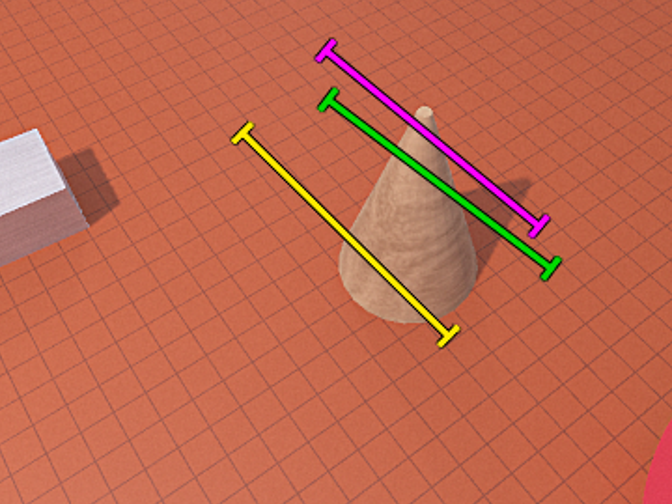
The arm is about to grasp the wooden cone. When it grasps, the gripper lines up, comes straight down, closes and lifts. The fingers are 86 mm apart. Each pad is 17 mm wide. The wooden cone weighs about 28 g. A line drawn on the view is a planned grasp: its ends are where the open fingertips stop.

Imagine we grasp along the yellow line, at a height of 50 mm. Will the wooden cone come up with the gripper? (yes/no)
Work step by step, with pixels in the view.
Open fingertips: (242, 132) and (448, 336)
Way in: clear.
Between the pads: nothing. They close 14 mm to the side of it.
Answer: no
